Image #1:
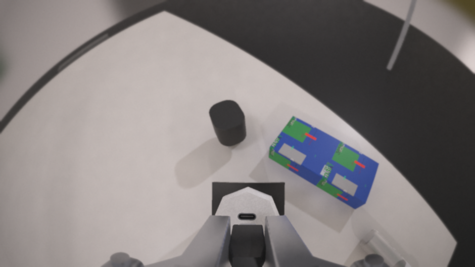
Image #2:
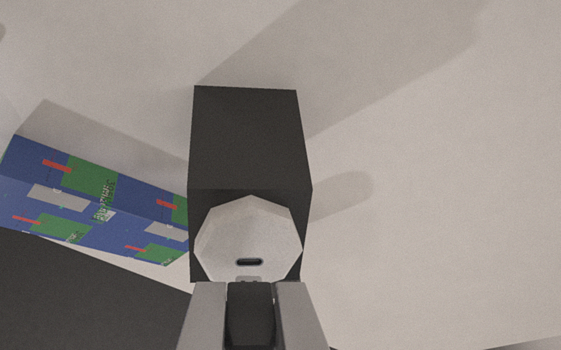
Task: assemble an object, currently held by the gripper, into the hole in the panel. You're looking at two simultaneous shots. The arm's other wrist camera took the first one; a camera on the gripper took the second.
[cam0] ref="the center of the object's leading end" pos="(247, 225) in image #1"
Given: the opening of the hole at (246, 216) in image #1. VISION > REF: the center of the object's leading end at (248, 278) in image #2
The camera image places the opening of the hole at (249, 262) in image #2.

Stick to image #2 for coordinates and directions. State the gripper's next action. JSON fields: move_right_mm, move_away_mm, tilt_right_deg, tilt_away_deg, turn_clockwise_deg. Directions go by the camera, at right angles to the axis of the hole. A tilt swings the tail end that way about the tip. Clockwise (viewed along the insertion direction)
{"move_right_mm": 0.7, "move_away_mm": 2.2, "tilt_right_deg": 2, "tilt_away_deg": 10, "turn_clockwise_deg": 0}
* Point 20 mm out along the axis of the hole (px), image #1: (244, 227)
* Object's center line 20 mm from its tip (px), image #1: (247, 247)
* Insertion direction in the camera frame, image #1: [0.11, 0.21, 0.97]
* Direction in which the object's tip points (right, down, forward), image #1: [0.06, 0.03, 1.00]
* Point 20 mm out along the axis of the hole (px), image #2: (253, 309)
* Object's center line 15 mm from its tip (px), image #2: (249, 310)
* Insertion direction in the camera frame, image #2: [-0.12, -0.50, 0.86]
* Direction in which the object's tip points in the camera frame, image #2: [-0.08, -0.34, 0.94]
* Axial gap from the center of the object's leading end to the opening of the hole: 9.8 mm
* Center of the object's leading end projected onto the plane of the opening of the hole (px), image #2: (246, 257)
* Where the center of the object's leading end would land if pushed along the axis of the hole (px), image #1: (248, 220)
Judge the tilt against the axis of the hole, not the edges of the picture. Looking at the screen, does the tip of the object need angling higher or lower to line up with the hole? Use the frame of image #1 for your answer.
Lower
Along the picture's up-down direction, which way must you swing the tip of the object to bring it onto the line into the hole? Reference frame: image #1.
Downward
